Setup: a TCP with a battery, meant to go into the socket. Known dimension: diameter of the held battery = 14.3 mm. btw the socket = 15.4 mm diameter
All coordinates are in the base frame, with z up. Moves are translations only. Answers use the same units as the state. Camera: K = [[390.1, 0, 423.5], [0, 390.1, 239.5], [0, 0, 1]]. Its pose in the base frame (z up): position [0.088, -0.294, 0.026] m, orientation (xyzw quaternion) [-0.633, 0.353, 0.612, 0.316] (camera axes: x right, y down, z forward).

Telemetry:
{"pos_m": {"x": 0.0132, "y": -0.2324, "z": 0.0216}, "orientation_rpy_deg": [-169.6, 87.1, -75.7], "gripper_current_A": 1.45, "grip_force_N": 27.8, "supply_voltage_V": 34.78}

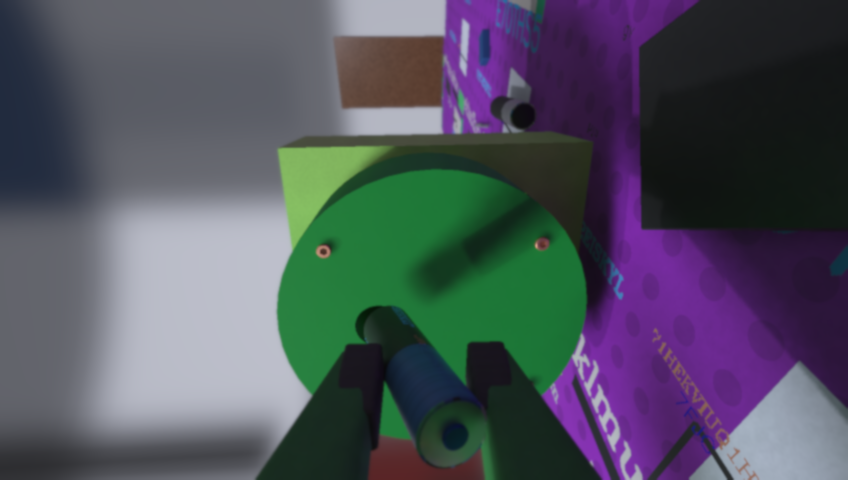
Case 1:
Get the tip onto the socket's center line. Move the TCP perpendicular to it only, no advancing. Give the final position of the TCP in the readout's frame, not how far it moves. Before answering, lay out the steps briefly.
Now at {"x": 0.0132, "y": -0.2324, "z": 0.0216}
Move by {"x": -0.0053, "y": -0.0012, "z": 0.0033}
x: 0.0132 - 0.0053 = 0.0079
y: -0.2324 - 0.0012 = -0.2336
z: 0.0216 + 0.0033 = 0.0249
=> {"x": 0.0079, "y": -0.2336, "z": 0.0249}
